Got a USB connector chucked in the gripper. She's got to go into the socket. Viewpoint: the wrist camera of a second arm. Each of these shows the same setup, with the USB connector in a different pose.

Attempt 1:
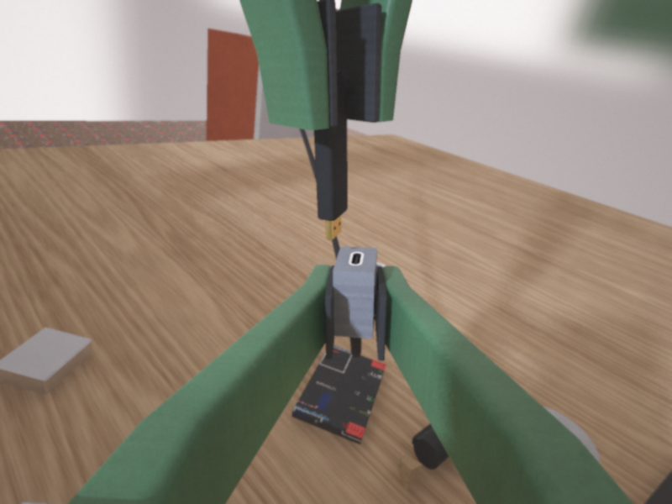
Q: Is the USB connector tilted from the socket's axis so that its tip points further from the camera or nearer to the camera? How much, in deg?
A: 2° further

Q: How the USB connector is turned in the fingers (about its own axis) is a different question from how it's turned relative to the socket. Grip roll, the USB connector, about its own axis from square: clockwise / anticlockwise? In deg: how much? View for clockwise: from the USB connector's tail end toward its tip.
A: 28° anticlockwise

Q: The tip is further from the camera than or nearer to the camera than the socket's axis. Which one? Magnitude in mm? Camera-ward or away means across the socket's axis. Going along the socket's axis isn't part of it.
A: 1 mm further
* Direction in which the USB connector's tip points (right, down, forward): [0.02, 0.89, 0.45]

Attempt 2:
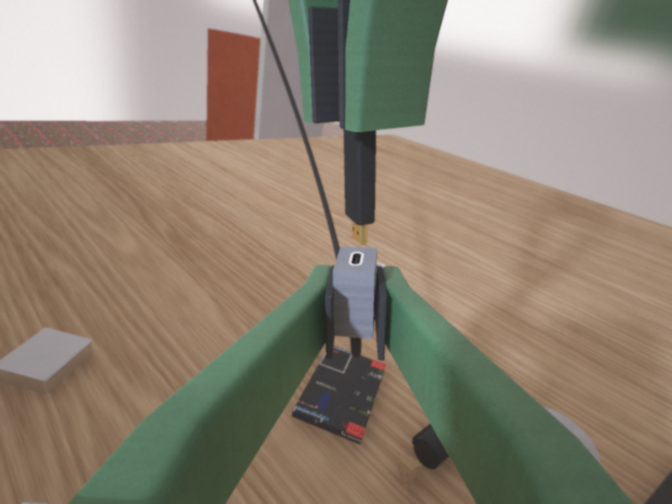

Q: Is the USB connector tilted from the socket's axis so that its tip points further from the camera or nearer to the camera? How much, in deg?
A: 0°

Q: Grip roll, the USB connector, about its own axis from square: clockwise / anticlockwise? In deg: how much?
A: 12° clockwise

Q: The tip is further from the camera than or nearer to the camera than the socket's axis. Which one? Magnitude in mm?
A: 3 mm nearer
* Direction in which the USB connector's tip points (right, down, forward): [0.03, 0.91, 0.42]

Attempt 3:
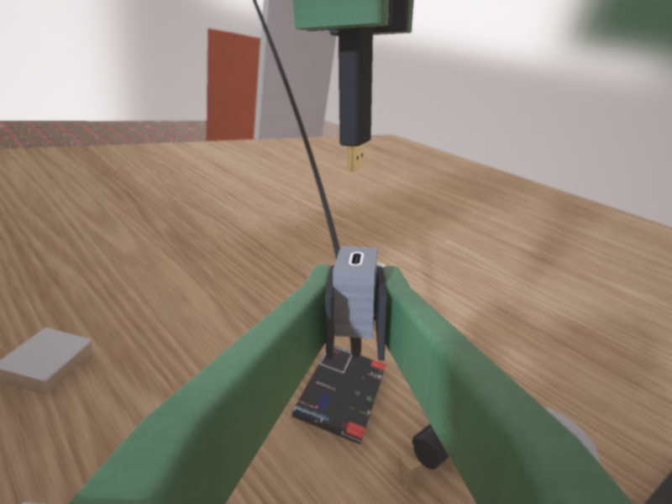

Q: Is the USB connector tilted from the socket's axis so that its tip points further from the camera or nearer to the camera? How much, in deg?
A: 1° further

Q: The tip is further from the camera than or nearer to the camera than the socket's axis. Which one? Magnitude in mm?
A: 2 mm nearer
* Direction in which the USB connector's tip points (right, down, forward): [0.02, 0.90, 0.43]

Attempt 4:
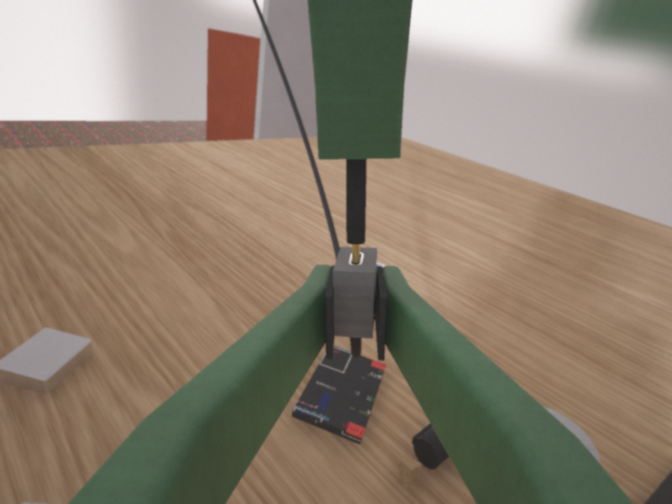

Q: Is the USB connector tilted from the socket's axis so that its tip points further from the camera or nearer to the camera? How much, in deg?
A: 1° nearer

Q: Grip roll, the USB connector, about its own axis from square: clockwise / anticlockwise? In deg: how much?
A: 2° clockwise

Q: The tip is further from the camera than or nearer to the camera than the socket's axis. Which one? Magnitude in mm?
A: 0 mm
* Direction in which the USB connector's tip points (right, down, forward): [0.01, 0.91, 0.41]

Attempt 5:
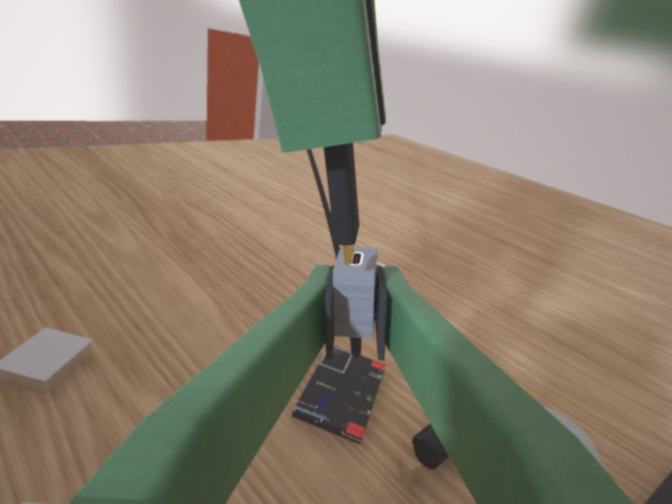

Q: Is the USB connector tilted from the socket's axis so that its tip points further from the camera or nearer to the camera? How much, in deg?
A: 6° further

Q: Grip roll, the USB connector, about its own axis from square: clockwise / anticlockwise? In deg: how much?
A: 0°

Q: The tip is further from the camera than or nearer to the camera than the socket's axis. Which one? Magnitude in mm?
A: 13 mm nearer
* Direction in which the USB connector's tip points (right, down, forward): [0.10, 0.85, 0.51]

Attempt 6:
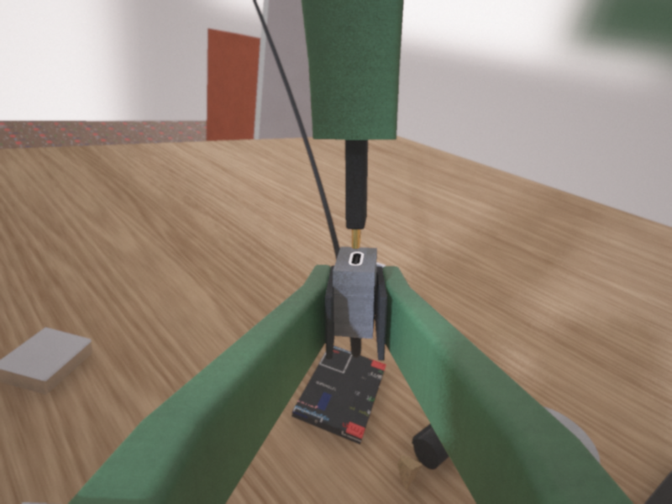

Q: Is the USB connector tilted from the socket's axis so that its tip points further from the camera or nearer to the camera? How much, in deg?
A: 0°

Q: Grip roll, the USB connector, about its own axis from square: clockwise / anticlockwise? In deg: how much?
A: 0°

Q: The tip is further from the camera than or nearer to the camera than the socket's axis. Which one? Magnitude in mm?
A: 0 mm
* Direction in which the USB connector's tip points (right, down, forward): [0.02, 0.91, 0.42]
